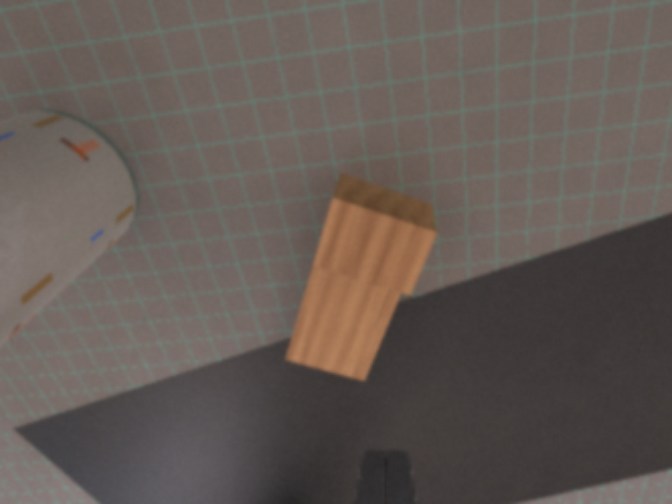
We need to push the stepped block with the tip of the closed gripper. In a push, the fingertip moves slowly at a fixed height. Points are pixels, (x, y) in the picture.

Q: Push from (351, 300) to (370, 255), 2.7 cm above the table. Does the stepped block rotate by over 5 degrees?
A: No.

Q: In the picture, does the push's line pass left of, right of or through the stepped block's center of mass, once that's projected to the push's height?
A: Through it

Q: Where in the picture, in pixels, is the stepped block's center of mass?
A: (360, 271)

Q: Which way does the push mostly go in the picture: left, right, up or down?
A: up
